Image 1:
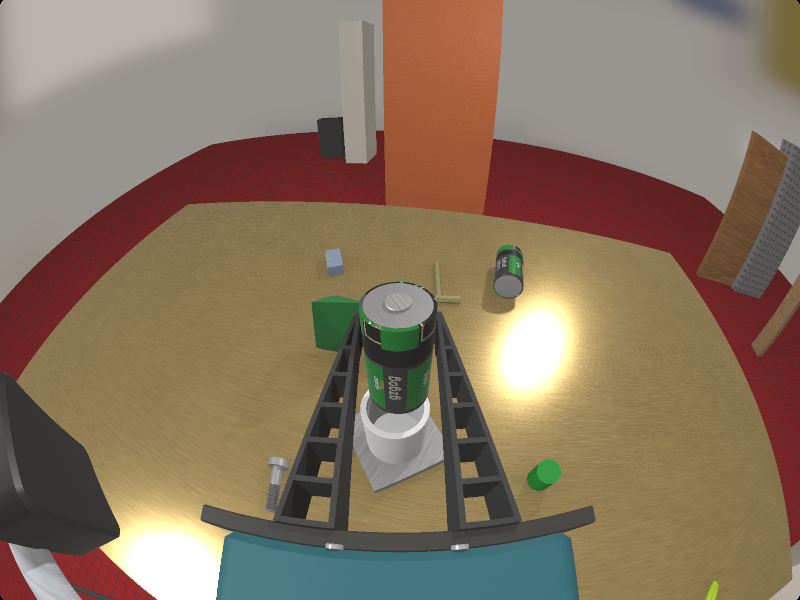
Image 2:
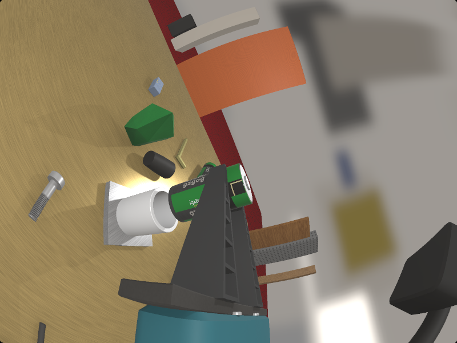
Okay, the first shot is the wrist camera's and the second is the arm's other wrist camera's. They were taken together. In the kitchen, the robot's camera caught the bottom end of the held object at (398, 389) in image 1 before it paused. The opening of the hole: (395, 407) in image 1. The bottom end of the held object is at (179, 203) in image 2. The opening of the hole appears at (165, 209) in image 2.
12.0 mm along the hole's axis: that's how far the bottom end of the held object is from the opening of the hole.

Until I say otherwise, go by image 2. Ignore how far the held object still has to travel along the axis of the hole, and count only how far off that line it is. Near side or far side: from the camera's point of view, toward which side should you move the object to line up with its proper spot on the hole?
Near side

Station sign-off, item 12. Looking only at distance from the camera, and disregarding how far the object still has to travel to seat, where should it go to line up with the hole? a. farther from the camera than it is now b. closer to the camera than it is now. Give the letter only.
b

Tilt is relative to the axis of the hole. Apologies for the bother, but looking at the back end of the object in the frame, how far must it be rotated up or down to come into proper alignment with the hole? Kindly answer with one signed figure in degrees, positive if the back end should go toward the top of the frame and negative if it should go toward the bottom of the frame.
-3°

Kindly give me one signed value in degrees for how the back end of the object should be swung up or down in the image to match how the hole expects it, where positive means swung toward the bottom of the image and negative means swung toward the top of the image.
+3°

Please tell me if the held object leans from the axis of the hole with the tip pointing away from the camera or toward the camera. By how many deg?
Toward, 2°

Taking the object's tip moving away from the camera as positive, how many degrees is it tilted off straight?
-2°
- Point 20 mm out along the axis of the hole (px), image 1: (394, 389)
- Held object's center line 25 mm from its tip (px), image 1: (398, 360)
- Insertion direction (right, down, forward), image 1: [0.00, 0.74, 0.67]
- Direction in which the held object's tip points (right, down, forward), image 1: [0.00, 0.78, 0.62]
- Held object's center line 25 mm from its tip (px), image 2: (204, 196)
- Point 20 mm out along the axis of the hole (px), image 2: (184, 205)
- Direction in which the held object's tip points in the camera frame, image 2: [-0.93, 0.31, 0.20]
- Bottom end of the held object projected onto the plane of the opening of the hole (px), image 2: (168, 206)
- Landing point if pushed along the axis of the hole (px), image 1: (398, 399)
